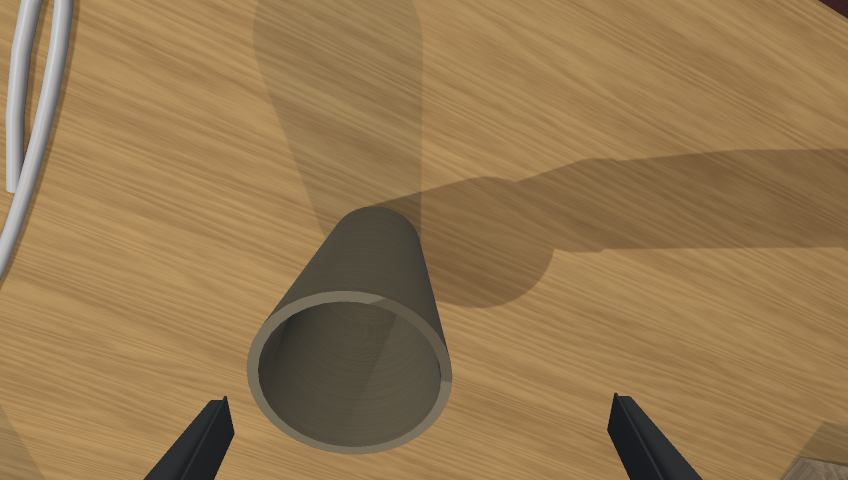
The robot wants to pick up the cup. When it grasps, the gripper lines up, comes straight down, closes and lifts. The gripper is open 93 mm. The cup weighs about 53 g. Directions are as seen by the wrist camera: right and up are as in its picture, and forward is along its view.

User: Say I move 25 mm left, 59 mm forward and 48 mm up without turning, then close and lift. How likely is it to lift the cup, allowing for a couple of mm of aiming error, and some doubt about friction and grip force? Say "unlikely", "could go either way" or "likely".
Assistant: unlikely
